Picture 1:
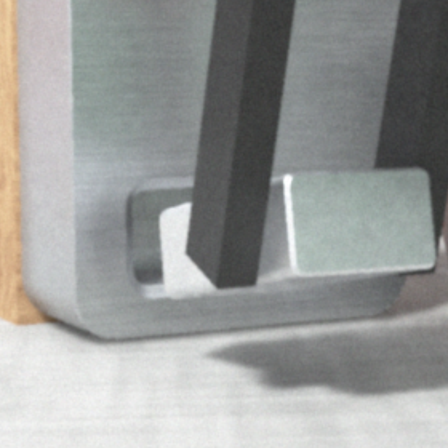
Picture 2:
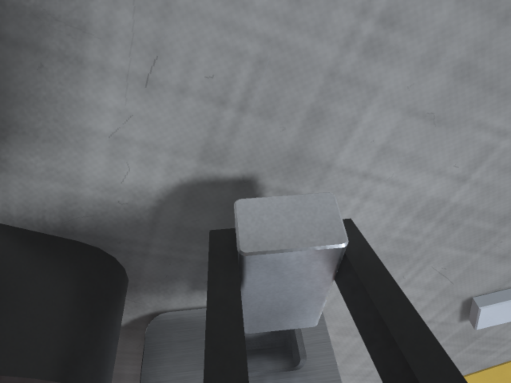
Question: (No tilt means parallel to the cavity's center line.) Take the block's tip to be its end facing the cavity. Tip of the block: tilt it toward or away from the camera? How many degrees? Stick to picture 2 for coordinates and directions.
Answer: Toward, 11°

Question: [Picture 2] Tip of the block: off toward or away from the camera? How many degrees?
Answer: Away, 11°

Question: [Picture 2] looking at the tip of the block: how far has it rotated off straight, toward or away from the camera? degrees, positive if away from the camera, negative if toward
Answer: +11°

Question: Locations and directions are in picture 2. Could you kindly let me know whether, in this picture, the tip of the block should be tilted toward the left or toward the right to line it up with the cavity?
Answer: The tip should be tilted toward the right.

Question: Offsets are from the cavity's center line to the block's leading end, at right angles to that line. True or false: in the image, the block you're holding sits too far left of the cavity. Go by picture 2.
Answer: False

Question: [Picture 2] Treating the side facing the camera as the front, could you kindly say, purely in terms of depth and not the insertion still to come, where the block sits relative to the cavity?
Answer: Behind it

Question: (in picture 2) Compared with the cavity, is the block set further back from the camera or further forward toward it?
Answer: Further back
